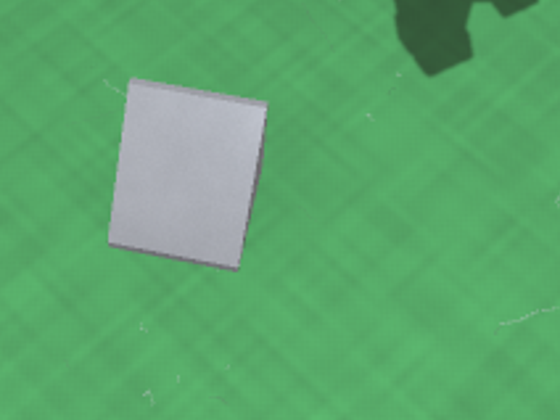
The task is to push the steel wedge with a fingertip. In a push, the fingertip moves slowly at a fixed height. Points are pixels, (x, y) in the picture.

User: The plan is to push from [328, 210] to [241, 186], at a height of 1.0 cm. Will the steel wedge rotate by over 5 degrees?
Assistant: No.

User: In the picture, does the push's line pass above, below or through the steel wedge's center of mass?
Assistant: Through it

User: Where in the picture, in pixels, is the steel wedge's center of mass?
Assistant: [189, 170]

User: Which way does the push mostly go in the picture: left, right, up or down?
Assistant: left
